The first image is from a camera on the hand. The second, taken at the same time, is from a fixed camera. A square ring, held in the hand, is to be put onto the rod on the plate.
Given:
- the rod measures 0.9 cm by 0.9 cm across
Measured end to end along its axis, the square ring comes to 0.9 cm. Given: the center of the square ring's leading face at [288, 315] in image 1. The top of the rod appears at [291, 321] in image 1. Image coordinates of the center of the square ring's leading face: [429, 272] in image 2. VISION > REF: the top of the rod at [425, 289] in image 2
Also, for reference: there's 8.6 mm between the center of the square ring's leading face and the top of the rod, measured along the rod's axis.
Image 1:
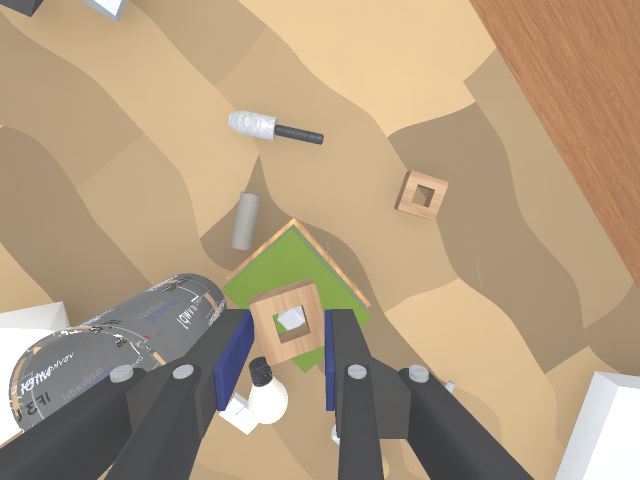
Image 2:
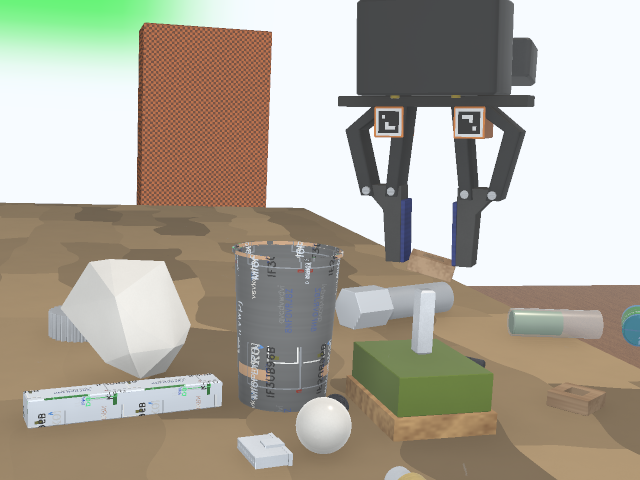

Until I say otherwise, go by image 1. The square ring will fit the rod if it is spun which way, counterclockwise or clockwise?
counterclockwise
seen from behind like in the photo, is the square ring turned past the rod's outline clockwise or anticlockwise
clockwise
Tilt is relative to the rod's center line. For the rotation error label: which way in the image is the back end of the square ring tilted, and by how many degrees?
Right, 11°
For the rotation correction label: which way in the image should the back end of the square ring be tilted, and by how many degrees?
Left, 11°
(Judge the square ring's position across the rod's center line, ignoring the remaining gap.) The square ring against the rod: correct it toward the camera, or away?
away
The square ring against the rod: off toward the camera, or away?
toward the camera
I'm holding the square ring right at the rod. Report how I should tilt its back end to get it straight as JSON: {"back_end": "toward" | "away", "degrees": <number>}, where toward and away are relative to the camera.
{"back_end": "away", "degrees": 6}
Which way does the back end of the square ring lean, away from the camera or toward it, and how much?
Toward the camera, 6 degrees.
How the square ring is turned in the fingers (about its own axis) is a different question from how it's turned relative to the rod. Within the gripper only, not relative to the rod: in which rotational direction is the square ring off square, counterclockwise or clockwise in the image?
Counterclockwise
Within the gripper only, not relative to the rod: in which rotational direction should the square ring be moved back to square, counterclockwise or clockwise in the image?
Clockwise
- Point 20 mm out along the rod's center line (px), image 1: [287, 346]
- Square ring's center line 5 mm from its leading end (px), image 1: [290, 320]
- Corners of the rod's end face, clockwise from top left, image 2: [417, 288], [428, 288], [432, 290], [422, 290]
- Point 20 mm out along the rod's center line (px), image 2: [427, 254]
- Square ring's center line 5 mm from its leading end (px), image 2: [431, 264]
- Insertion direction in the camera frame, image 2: [-0.05, 0.99, 0.14]
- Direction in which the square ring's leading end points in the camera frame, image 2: [-0.26, 0.95, 0.16]
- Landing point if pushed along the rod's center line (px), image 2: [428, 287]
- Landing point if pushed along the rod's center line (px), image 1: [290, 307]
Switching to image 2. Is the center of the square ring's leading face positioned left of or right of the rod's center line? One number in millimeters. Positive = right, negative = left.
2
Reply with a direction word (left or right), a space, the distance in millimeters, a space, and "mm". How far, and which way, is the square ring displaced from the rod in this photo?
right 2 mm
